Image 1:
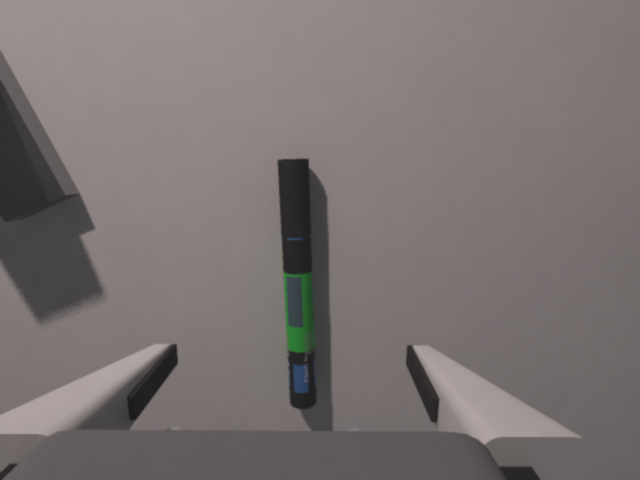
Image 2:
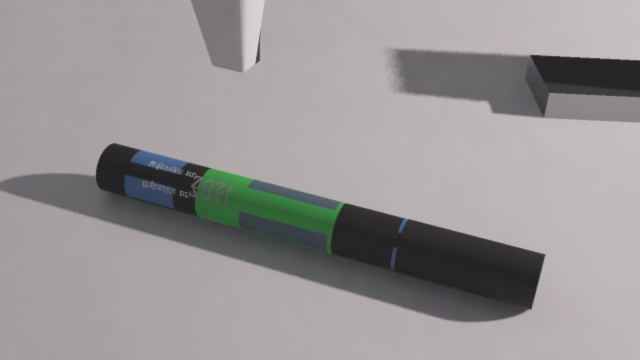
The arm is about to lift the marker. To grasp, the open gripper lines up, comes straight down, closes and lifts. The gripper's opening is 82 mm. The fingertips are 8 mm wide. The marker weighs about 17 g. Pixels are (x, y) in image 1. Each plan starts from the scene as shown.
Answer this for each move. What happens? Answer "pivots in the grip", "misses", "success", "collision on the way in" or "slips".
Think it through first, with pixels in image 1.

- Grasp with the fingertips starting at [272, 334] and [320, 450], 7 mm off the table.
Way in: clear.
The fingers overlap it by 9 mm from their tips.
They meet a corner or a slope.
That's too steep for friction to hold.
Answer: slips

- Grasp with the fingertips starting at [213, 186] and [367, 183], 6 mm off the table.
Way in: clear.
The fingers overlap it by 10 mm from their tips.
Width at the pads: 15 mm
Once gripped, the pads press on it head-on.
Weight: about 17 g
Center of mass: [298, 287], 57 mm horizontally from the middle of where it's gripped
The pads can hold that.
Answer: success

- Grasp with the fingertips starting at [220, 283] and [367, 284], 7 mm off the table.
Way in: clear.
The fingers overlap it by 9 mm from their tips.
Width at the pads: 15 mm
Once gripped, the pads press on it head-on.
Weight: about 17 g
Center of mass: [298, 287], 2 mm horizontally from the middle of where it's gripped
The pads can hold that.
Answer: success

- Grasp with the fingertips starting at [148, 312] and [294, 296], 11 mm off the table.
Way in: a finger hits the marker at [297, 293].
Answer: collision on the way in
